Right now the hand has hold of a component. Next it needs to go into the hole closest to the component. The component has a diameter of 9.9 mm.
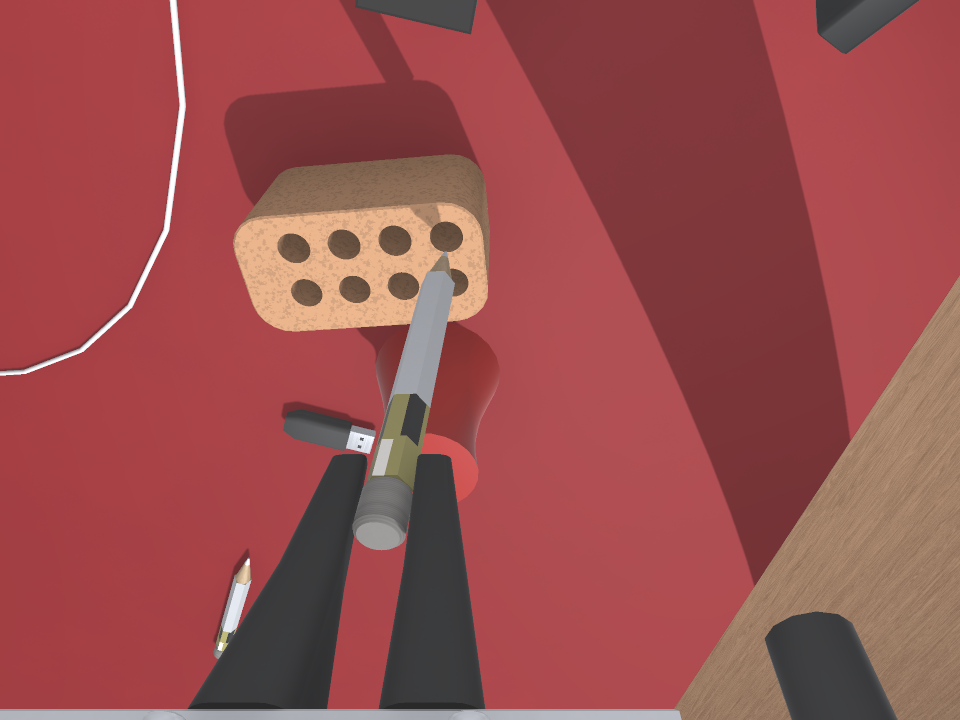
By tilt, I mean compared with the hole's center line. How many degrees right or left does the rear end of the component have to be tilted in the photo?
2° right.
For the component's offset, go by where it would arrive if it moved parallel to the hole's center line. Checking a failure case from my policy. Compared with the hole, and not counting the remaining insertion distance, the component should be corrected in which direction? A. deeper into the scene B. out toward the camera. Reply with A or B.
B
